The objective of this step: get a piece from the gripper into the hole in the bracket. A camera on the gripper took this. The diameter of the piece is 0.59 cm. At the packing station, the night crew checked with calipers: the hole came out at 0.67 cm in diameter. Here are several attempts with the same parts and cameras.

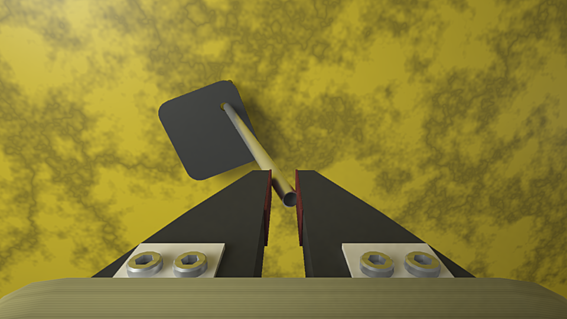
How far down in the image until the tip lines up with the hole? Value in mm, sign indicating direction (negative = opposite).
0
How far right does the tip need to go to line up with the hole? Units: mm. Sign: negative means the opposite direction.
-2
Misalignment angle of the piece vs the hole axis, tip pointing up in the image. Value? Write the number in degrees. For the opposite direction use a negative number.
3
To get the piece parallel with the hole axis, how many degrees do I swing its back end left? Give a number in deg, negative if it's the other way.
11
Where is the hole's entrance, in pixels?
(224,106)
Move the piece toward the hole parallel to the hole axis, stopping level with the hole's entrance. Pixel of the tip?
(227,106)
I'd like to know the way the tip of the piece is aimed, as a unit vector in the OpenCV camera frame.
[-0.30, -0.35, 0.89]
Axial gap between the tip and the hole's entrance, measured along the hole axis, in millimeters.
Can't tell exactly when looking along the axis: probably 0 to 18 mm. A look from the side would help.

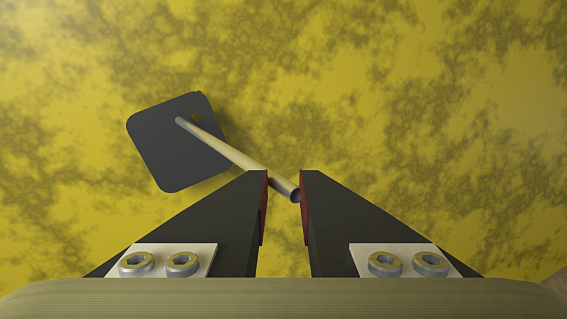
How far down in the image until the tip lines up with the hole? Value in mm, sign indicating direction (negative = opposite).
0
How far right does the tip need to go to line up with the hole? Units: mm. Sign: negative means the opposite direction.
12
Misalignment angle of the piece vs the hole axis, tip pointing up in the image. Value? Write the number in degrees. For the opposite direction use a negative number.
1
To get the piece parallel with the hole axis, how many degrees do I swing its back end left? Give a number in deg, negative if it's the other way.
18
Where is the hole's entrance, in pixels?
(195,117)
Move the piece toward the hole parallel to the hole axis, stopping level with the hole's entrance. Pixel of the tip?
(179,118)
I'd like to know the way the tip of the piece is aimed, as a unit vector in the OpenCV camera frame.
[-0.53, -0.27, 0.81]
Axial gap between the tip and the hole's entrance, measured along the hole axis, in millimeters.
Can't tell exactly when looking along the axis: probably 0 to 25 mm. A look from the side would help.

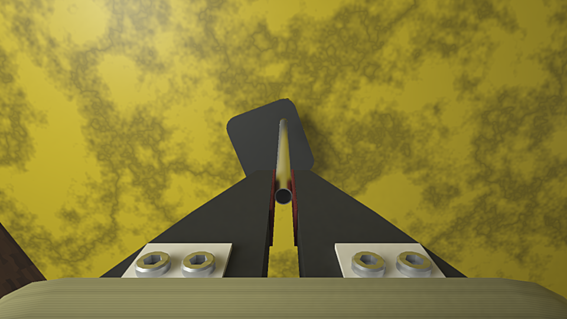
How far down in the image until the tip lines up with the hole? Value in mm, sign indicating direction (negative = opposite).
2
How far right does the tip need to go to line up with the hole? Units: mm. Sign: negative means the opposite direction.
0
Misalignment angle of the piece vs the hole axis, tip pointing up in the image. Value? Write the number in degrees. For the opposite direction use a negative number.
0
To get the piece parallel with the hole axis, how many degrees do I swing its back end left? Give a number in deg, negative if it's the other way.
0
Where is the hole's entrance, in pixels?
(283,122)
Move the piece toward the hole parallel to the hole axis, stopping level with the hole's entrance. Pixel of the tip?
(283,119)
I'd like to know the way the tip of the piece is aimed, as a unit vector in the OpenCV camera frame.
[0.00, -0.27, 0.96]
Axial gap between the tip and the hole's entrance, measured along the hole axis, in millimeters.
Can't tell exactly when looking along the axis: probably 9 to 37 mm. A look from the side would help.

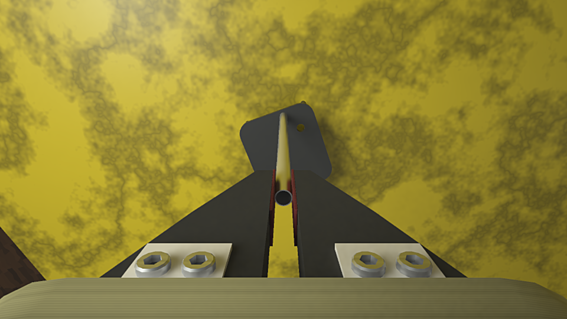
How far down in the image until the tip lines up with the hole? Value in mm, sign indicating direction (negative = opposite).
10
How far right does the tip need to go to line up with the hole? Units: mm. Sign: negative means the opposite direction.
14
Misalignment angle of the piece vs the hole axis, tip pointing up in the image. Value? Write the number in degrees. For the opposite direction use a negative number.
0
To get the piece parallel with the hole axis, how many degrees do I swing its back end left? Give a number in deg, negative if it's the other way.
0
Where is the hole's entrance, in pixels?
(300,127)
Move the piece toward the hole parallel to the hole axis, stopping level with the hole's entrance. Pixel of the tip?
(283,116)
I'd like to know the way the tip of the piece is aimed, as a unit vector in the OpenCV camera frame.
[0.00, -0.31, 0.95]
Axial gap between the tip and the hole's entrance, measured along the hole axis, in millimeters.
Can't tell exactly when looking along the axis: probably 0 to 18 mm. A look from the side would help.
